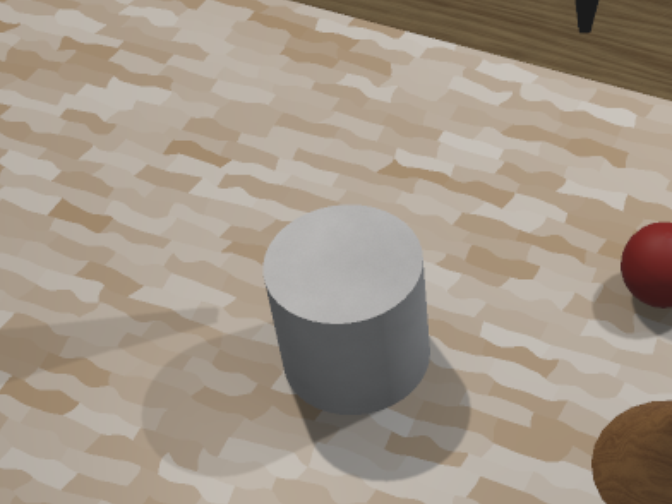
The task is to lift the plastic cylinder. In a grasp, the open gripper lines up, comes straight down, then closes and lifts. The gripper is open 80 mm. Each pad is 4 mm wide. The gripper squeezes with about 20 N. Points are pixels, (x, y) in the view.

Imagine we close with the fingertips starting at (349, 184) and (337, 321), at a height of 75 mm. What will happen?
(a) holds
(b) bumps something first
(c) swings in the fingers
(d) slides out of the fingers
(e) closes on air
e
